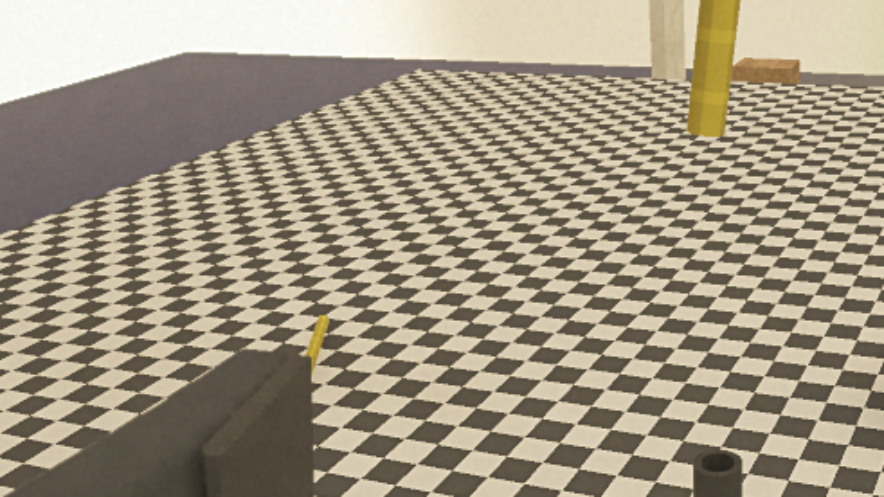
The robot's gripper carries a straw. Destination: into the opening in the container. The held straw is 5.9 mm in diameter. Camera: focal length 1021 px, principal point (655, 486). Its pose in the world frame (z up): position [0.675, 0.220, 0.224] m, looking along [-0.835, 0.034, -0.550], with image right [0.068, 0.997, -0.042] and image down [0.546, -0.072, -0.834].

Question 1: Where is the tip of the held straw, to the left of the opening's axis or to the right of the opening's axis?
left
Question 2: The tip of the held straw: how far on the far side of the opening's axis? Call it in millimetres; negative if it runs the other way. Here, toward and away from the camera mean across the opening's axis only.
-0.2
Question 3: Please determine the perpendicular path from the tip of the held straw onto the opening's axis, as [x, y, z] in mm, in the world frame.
[-0.1, 1.4, 0.0]
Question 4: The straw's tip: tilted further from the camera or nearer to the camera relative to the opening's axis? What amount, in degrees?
1° nearer
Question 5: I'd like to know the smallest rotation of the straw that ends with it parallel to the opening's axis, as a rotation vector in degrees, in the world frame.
[8, 0, 0]
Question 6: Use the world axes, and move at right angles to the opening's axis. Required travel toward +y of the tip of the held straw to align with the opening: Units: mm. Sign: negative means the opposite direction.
1.4
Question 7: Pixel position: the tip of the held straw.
(705, 131)
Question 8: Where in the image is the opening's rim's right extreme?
(735, 462)
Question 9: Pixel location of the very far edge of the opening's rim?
(717, 453)
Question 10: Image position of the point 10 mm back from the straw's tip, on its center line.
(713, 62)
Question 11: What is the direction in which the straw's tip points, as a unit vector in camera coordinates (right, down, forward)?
[-0.09, 0.84, 0.53]
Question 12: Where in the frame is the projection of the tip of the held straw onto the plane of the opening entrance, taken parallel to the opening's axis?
(710, 463)
